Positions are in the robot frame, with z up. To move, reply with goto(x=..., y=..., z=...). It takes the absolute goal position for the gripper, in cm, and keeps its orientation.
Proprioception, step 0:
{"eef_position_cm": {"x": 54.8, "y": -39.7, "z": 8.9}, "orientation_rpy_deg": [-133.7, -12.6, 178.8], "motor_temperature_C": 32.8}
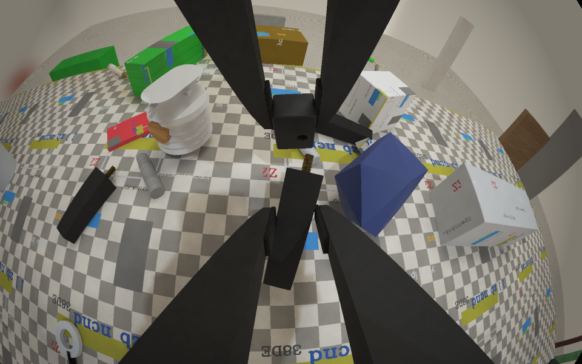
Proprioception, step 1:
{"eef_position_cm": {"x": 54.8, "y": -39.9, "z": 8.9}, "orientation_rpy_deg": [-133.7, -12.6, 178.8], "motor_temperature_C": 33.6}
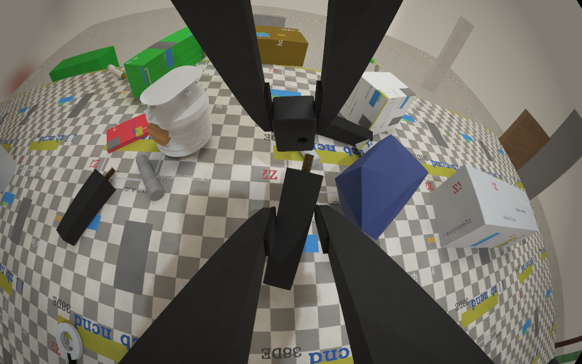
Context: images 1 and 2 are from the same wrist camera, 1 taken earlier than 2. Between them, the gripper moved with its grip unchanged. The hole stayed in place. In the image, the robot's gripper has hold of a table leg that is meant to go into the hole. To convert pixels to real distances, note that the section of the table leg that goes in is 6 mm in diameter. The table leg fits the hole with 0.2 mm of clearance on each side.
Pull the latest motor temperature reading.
33.6 C
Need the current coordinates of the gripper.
{"x": 54.8, "y": -39.9, "z": 8.9}
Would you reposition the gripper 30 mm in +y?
goto(x=54.8, y=-36.9, z=8.9)
